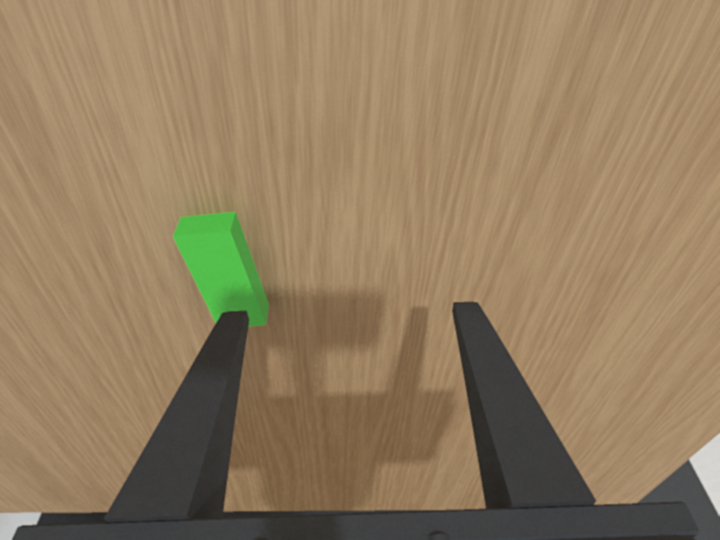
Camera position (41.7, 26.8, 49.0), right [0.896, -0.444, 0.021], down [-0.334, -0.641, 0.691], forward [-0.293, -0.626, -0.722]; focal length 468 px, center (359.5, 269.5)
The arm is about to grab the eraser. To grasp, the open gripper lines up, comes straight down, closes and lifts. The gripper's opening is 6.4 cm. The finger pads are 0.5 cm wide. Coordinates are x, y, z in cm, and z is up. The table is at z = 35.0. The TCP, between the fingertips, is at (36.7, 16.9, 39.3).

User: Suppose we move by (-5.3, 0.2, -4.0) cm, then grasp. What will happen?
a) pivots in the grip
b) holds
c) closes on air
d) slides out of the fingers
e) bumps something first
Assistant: b

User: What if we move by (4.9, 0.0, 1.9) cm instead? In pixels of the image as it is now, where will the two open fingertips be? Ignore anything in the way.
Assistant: (396, 311) and (650, 301)

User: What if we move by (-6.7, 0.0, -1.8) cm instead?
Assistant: (110, 332) and (276, 325)
